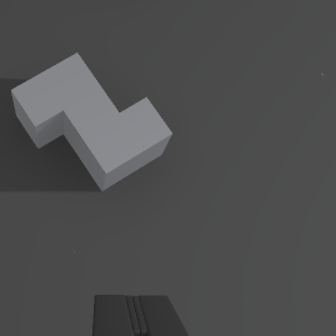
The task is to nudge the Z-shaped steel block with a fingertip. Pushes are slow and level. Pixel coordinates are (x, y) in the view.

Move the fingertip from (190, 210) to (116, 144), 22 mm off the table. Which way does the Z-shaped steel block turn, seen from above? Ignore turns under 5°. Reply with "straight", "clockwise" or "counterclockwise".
straight
